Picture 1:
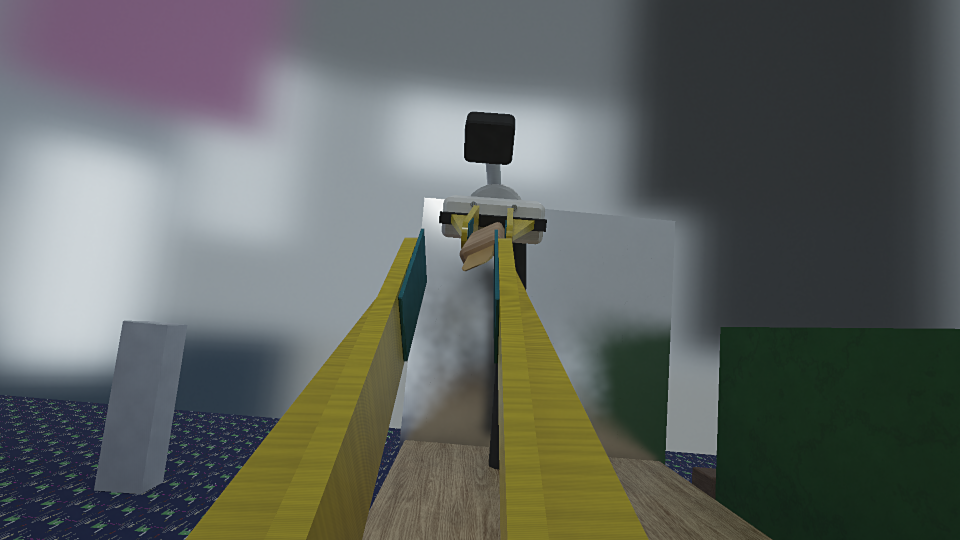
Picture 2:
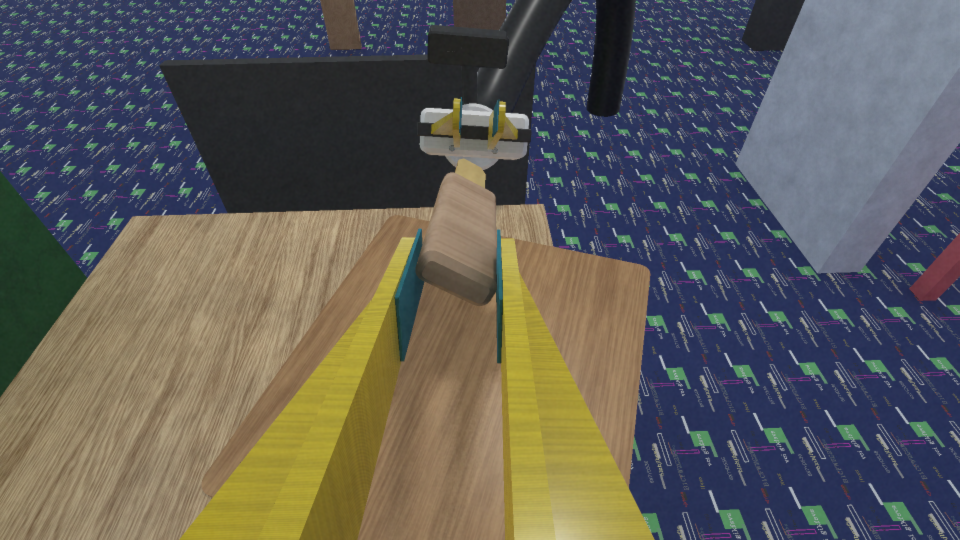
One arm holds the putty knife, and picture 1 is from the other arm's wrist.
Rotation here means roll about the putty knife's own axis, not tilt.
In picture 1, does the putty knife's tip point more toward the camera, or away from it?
Toward
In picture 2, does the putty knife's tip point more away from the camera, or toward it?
Away
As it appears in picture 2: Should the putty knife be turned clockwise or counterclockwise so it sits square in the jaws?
Counterclockwise
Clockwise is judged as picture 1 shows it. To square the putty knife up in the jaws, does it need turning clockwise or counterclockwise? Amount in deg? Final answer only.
Clockwise, 28.2 degrees
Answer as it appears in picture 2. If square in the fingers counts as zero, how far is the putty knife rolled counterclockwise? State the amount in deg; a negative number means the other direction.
-28.2
